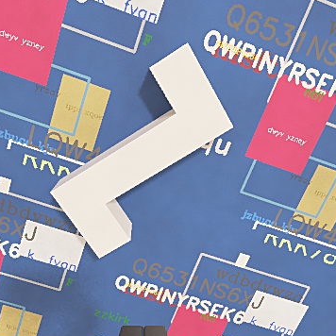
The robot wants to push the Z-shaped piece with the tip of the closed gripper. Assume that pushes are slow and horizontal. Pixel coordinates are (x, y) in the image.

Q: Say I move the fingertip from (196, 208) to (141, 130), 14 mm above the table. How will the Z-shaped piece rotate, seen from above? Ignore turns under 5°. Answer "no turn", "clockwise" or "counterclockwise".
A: counterclockwise
